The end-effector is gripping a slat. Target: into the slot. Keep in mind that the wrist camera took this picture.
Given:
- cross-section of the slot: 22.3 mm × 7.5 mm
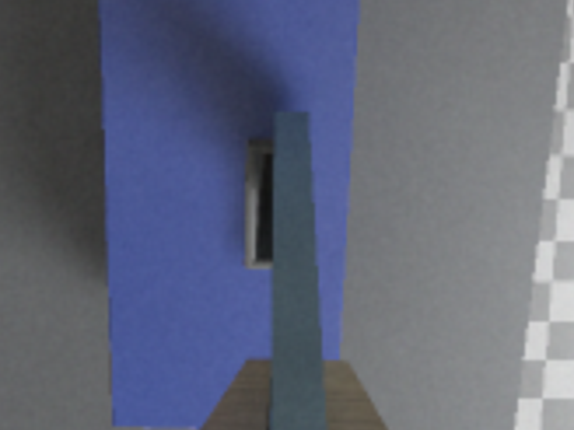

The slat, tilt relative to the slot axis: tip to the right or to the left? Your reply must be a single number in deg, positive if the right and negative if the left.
-2
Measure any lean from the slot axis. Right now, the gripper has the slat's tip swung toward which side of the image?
Left
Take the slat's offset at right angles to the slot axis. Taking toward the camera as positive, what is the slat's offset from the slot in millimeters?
9.7 mm
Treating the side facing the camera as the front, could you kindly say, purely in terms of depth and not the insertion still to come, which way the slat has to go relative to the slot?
Toward the back
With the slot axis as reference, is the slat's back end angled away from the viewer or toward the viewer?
toward
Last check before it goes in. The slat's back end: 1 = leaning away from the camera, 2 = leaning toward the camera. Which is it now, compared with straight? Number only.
2
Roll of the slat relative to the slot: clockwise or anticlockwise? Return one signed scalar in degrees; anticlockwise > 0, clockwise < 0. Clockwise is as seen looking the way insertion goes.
0
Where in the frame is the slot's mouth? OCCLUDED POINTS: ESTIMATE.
(276, 209)
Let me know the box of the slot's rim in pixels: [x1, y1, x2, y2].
[254, 154, 299, 262]
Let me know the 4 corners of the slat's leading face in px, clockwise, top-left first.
(274, 111), (309, 112), (305, 217), (272, 217)
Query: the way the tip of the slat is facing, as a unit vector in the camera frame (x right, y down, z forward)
[-0.01, -0.34, 0.94]
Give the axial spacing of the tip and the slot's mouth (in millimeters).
0.8 mm
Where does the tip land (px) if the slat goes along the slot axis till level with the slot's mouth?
(290, 163)
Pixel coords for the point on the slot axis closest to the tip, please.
(276, 211)
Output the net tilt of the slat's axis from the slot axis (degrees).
4°
